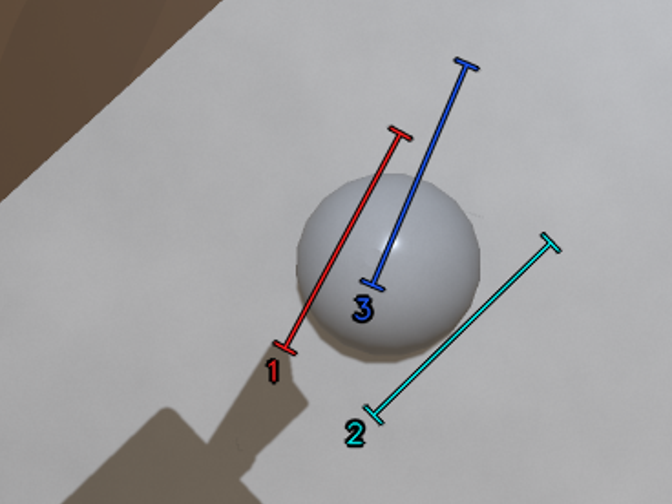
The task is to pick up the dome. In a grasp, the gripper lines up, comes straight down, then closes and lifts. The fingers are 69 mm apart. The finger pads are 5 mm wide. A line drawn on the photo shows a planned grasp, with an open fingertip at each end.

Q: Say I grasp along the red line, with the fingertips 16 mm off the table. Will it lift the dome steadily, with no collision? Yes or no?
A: No
